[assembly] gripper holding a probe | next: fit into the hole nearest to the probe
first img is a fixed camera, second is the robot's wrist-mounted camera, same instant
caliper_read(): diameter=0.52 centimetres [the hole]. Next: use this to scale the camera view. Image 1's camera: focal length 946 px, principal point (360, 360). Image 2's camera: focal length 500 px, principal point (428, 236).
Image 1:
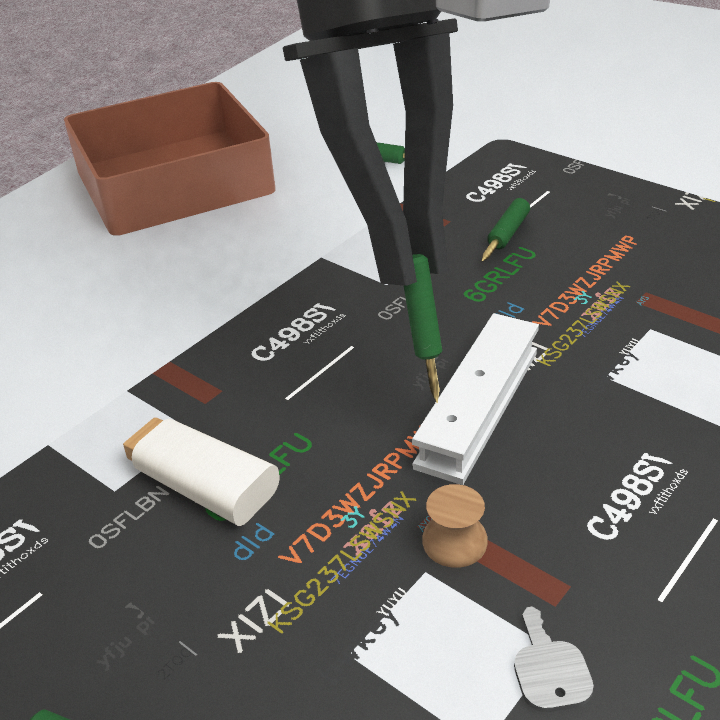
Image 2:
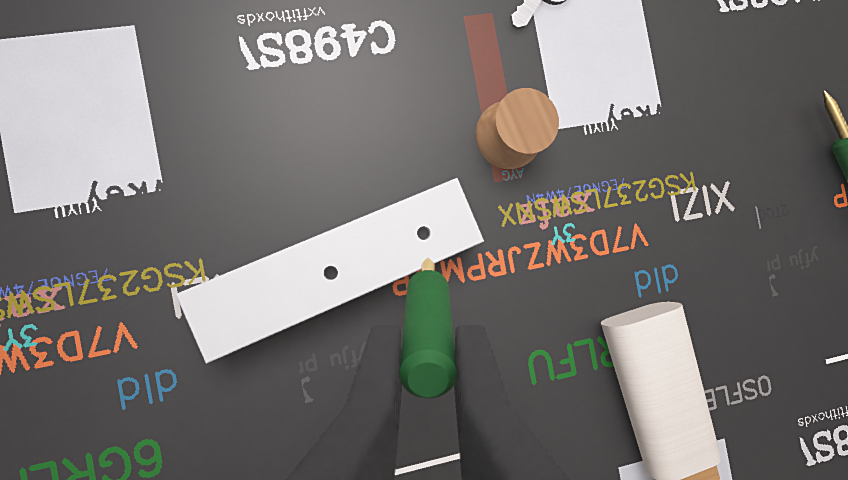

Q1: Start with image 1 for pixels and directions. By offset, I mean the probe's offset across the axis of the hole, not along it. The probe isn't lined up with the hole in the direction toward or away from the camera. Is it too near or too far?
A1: Too far
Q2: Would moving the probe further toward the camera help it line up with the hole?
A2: Yes
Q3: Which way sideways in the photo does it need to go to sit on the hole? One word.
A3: right
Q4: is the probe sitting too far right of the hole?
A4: no
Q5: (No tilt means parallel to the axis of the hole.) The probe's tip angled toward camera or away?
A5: toward
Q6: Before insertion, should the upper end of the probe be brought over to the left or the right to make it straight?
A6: right
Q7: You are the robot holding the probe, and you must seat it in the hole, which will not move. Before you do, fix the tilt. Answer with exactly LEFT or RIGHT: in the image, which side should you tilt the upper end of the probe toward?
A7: RIGHT
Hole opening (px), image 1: (451, 418)
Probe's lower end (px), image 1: (437, 402)
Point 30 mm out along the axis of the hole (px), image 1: (452, 370)
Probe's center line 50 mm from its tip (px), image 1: (420, 303)
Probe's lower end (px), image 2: (428, 258)
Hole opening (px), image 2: (423, 233)
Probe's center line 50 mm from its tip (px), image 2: (428, 328)
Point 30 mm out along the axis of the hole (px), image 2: (437, 228)
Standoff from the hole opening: 5 mm
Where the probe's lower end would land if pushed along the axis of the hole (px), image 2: (426, 258)
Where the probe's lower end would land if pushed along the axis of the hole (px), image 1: (437, 409)
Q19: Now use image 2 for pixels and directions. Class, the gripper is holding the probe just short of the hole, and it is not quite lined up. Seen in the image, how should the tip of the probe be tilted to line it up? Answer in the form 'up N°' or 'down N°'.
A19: down 22°
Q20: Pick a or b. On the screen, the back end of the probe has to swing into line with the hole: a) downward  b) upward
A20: b
